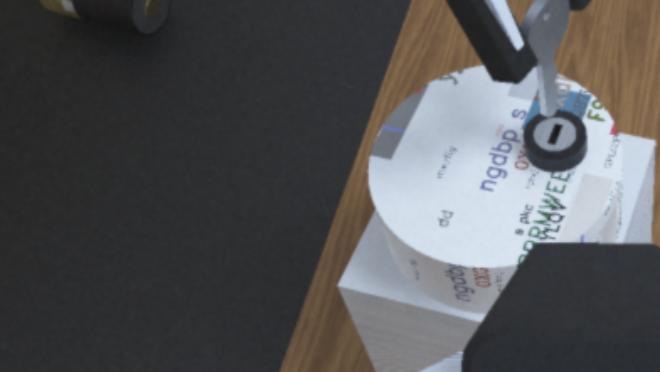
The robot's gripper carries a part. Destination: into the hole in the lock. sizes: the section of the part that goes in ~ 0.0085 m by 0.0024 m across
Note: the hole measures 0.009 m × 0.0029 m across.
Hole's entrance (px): (555, 134)
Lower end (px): (551, 112)
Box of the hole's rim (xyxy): [546, 123, 563, 145]
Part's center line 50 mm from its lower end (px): (542, 3)
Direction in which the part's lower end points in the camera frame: [0.02, 0.60, 0.80]
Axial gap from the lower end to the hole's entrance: 11.4 mm

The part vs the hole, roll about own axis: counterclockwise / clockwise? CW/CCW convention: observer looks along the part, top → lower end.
Clockwise

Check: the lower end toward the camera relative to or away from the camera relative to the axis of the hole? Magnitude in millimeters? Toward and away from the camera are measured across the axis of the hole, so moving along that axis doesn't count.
Away, 0.2 mm
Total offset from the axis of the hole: 0.6 mm
